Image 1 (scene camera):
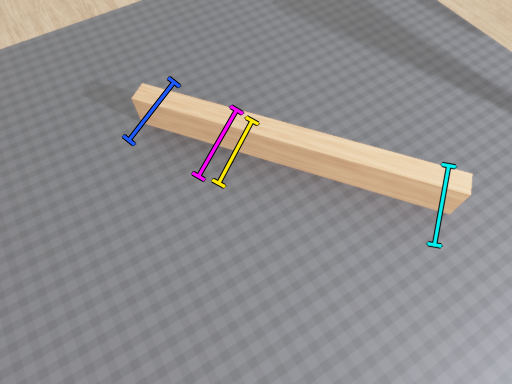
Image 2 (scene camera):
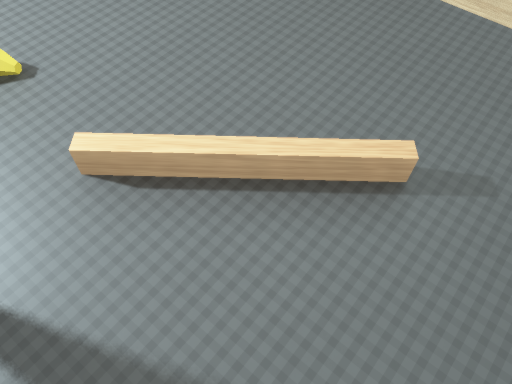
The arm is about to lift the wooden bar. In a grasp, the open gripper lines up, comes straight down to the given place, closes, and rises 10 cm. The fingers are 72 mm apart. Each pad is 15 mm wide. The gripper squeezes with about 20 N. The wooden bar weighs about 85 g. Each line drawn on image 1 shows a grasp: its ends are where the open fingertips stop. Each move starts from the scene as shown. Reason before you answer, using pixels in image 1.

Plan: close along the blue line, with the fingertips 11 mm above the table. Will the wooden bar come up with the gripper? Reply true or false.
Open fingertips: [128, 140] and [174, 82]
Way in: clear.
The fingers overlap it by 19 mm from their tips.
Width at the pads: 18 mm
Once gripped, the pads press on it head-on.
Weight: about 85 g
Center of mass: [288, 145], 122 mm horizontally from the middle of where it's gripped
The pads can hold that.
Answer: true

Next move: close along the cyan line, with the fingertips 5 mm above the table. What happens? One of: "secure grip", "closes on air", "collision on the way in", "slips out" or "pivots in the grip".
Open fingertips: [434, 244] and [448, 165]
Way in: clear.
The fingers overlap it by 25 mm from their tips.
Width at the pads: 18 mm
Once gripped, the pads press on it head-on.
Weight: about 85 g
Center of mass: [288, 145], 123 mm horizontally from the middle of where it's gripped
The pads can hold that.
Answer: secure grip
